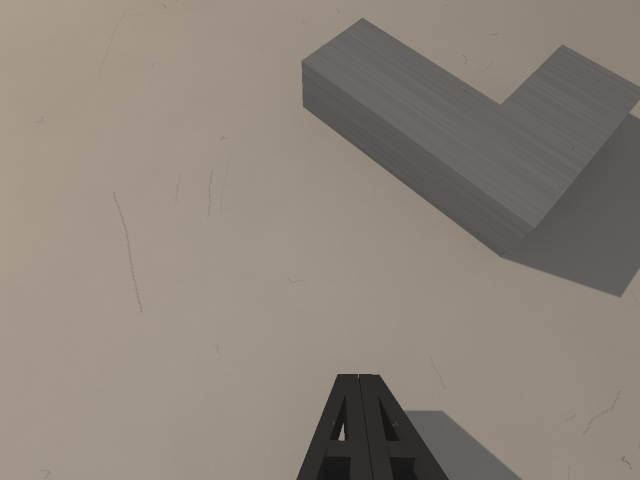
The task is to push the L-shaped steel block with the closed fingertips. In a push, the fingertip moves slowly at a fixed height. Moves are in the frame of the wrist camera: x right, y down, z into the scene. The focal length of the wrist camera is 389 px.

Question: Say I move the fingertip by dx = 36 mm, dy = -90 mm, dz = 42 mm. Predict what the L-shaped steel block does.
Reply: It slides, and turns clockwise by about 25° (seen from above).

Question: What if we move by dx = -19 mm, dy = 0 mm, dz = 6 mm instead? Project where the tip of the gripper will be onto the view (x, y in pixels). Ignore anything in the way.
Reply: (277, 377)
